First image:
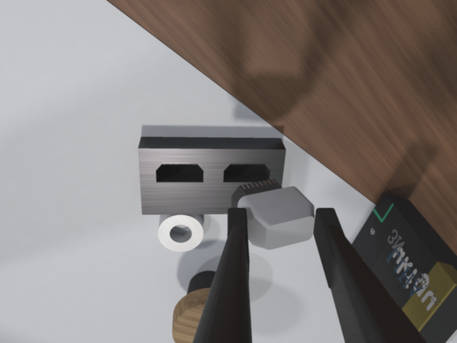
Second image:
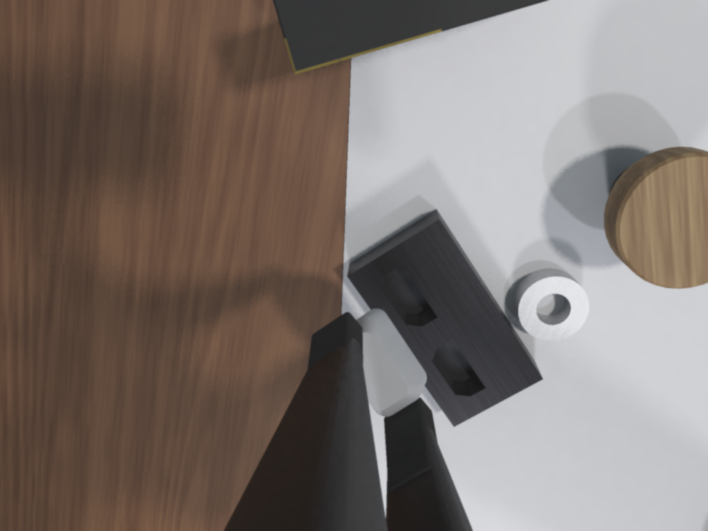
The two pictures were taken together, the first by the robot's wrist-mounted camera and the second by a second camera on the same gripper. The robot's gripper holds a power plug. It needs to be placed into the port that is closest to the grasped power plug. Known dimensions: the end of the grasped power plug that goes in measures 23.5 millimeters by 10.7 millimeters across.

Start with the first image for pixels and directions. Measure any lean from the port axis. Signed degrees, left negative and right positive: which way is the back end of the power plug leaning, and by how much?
+16°
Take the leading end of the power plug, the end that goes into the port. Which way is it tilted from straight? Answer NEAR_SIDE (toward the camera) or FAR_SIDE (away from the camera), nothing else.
NEAR_SIDE
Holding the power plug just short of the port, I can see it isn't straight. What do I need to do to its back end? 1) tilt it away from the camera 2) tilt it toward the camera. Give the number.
2
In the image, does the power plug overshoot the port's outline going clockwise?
No.
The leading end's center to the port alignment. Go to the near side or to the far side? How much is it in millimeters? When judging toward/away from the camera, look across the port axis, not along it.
6.9 mm to the far side
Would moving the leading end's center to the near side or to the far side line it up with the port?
far side
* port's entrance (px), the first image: (246, 172)
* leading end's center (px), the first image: (256, 192)
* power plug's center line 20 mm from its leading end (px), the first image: (276, 216)
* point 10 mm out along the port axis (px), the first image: (249, 182)
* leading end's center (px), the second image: (390, 347)
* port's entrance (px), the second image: (407, 299)
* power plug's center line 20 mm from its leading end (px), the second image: (379, 361)
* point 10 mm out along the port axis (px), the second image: (407, 310)
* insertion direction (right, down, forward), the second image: [0.05, -0.33, 0.94]
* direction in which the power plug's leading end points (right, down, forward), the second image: [0.20, -0.09, 0.98]
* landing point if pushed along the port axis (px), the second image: (390, 309)
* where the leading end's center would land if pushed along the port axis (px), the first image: (247, 160)
